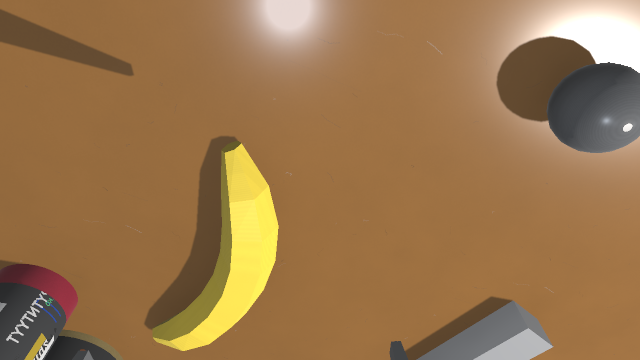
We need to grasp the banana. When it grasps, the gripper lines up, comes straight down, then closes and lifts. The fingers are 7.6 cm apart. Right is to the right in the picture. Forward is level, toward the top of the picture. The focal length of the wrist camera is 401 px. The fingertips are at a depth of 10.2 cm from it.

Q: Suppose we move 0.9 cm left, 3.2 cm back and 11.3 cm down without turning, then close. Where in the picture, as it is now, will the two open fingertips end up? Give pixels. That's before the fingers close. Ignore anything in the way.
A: (189, 200) and (332, 196)

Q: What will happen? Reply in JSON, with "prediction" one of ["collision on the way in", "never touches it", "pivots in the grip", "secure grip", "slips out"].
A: {"prediction": "secure grip"}

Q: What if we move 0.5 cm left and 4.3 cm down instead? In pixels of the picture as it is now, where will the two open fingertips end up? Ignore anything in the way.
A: (133, 242) and (353, 236)

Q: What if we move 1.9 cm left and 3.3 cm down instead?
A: (78, 264) and (314, 257)
